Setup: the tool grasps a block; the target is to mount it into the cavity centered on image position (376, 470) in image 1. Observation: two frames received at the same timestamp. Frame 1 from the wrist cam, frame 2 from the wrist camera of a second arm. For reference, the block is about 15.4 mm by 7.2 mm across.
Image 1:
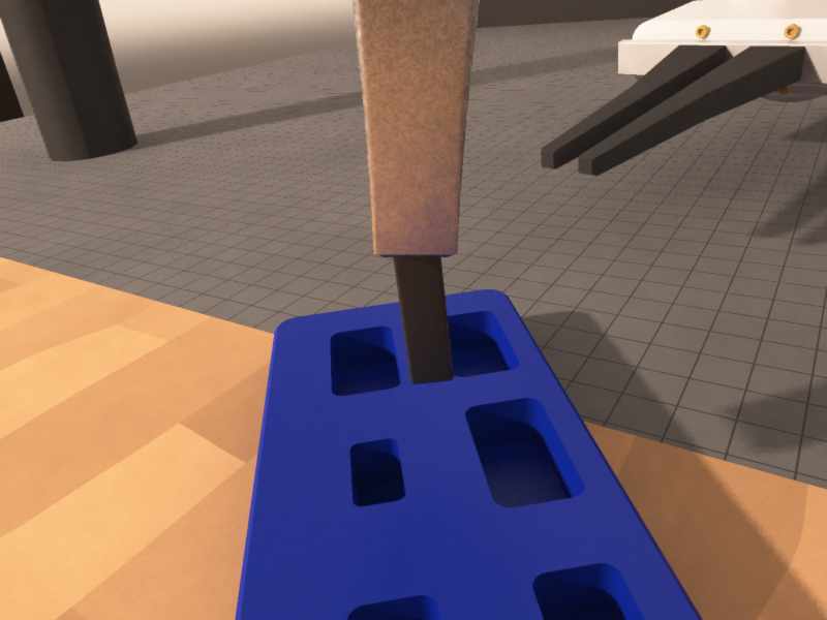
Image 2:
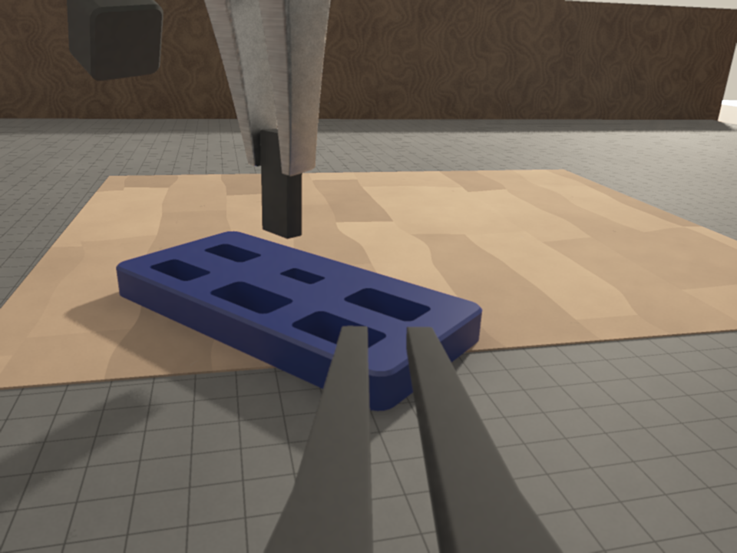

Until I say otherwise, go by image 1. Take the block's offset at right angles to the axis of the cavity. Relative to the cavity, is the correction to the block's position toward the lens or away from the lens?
Toward the lens
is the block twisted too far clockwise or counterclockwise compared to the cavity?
clockwise
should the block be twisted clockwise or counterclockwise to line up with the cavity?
counterclockwise
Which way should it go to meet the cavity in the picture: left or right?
Left
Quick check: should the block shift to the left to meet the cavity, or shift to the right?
It should shift to the left.
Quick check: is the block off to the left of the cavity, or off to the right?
It's off to the right.
